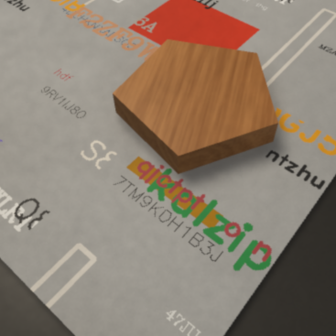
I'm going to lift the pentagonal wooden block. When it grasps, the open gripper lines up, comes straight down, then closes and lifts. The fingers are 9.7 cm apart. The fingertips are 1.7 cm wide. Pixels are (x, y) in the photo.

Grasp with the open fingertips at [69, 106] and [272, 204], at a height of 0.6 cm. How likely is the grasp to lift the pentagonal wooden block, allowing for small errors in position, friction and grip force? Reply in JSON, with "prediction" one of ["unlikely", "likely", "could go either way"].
{"prediction": "unlikely"}
